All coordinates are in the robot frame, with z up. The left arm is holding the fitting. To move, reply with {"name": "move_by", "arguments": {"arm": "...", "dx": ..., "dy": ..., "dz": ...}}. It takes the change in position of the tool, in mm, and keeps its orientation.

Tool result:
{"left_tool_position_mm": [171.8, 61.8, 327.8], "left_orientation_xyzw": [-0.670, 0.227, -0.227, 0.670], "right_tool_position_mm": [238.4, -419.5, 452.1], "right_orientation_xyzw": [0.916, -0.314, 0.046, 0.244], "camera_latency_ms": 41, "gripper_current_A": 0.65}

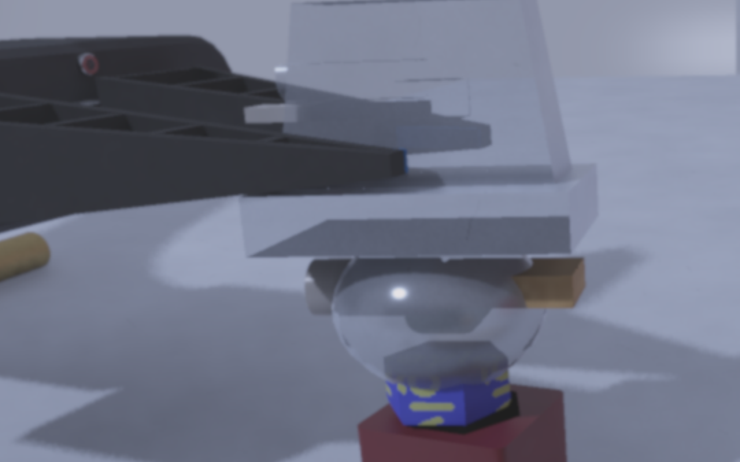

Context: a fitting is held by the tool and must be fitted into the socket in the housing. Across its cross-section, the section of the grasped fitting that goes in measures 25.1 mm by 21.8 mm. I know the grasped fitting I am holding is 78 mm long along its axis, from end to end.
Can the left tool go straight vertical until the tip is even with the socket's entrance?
{"name": "move_by", "arguments": {"arm": "left", "dx": 0.0, "dy": 0.0, "dz": -1.2}}
